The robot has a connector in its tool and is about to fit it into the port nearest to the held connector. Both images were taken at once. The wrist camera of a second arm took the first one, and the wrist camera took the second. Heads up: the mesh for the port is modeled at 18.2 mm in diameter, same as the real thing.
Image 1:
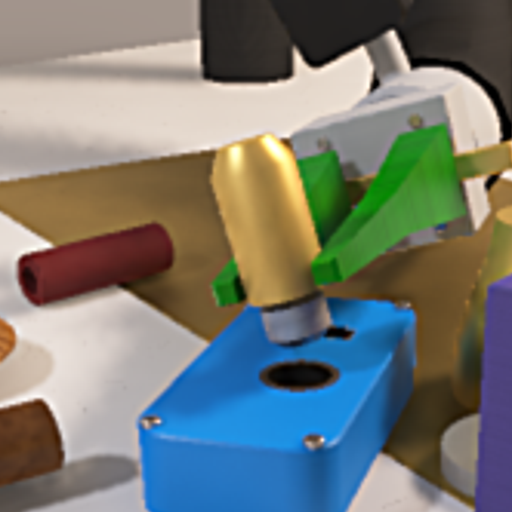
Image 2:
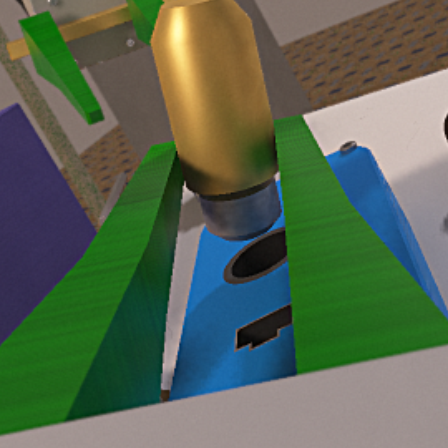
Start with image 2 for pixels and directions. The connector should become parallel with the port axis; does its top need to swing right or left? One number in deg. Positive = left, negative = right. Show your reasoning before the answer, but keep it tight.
Tip at (246, 228)
50 mm back along its center line: (198, 22)
If it were straight, that would be at (140, 42)
The difference has a component of 60.3 px right
At about 4.53 px/mm, that's 60.3 / 4.53 = 13.3 mm
Its top leans asin(13.3 / 50) = 15° that way, so its tip points left
Answer: 15

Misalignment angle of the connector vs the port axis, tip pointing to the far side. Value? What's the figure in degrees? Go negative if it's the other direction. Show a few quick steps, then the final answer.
If it were straight, the connector would be seen about 70° from end-on
It's seen about 65° from end-on
Its top leans 70 - 65 = 5° to the near side, so its tip points to the far side
Answer: 5

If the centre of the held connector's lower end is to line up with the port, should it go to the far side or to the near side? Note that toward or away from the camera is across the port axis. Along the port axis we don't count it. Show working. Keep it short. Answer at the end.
Image 2: tip at (246, 228), port at (264, 253)
Image 1: tip at (302, 339), port at (299, 375)
Let g be the gap along the axis, d the offset away from image 2's camera, and s the offset to the right in image 2
s ≈ -0.8 mm
In image 2 it looks 7.1 mm out along the axis: 0.93 g + 0.37 d = 7.1
In image 1 it looks 9.8 mm out along the axis: 0.92 g - 0.39 d + 0.03 s = 9.8
Solving: g = 9.1 mm, d = -3.7 mm
Answer: far side
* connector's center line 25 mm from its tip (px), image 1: (277, 252)
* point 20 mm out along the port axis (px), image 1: (298, 307)
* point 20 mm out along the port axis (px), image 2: (224, 183)
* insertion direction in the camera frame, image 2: [0.47, 0.87, 0.16]
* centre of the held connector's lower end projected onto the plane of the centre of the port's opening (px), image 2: (264, 260)
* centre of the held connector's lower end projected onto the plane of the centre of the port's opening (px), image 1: (303, 370)

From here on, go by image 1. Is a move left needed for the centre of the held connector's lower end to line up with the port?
yes

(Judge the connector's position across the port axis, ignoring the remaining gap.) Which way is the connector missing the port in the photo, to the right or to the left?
It's missing it to the right.
